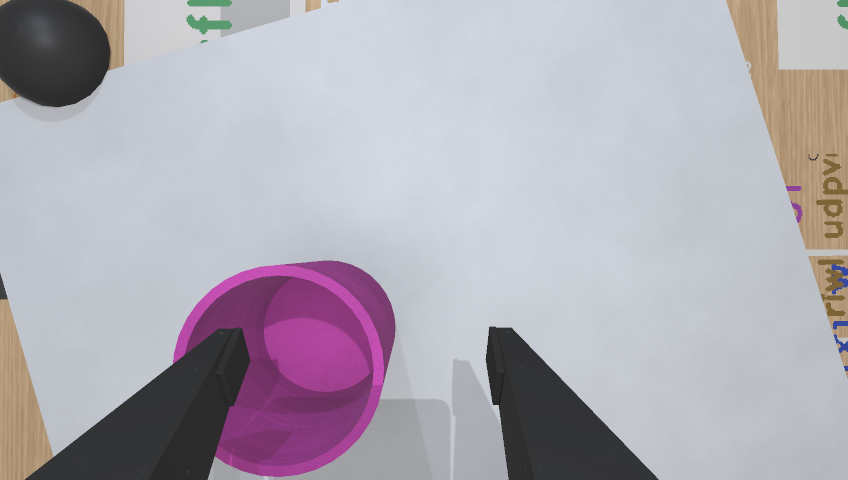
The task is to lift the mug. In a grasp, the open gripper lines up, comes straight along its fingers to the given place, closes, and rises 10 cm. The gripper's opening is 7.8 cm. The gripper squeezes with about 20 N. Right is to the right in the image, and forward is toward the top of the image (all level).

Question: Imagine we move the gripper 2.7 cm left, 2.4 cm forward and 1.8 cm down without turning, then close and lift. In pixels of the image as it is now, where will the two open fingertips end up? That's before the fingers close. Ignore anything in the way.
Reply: [188, 266] and [405, 266]

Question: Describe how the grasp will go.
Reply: It's held firmly, and lifts cleanly.

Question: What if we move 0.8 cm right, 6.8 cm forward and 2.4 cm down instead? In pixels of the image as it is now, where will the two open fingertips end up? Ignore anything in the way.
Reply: [290, 148] and [497, 149]

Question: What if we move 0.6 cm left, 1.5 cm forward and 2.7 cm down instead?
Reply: [255, 291] and [461, 290]

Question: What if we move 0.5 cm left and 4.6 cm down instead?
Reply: [272, 323] and [460, 322]

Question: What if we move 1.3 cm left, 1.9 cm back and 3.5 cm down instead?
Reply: [243, 376] and [442, 375]

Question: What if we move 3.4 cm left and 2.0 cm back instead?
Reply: [139, 407] and [382, 405]

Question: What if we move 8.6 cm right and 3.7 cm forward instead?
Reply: [512, 230] and [747, 230]

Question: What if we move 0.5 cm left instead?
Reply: [230, 343] and [470, 342]

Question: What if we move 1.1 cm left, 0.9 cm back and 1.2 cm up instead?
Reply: [195, 380] and [455, 379]
